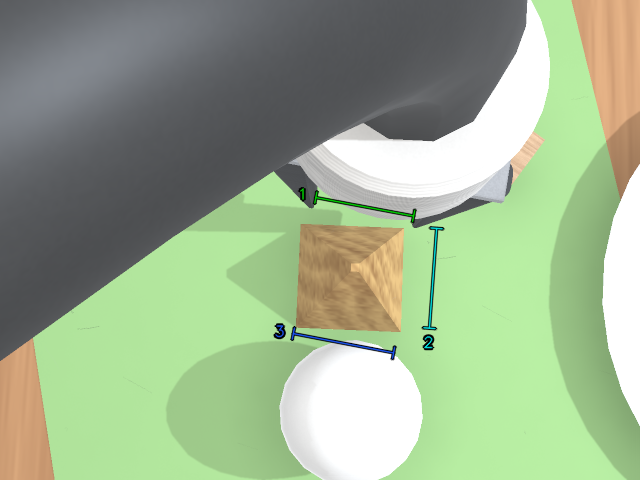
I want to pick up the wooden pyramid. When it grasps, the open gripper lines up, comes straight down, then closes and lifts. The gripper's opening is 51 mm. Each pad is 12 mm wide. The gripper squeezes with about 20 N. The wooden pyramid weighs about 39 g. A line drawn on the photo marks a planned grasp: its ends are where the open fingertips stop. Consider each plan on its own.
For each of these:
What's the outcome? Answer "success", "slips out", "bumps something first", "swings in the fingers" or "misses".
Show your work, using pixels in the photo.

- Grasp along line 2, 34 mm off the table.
Open fingertips: (429, 328) and (436, 228)
Way in: clear.
Between the pads: nothing. They close 22 mm to the side of it.
Answer: misses

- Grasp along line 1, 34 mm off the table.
Open fingertips: (315, 197) and (413, 216)
Way in: clear.
Between the pads: nothing. They close 14 mm to the side of it.
Answer: misses
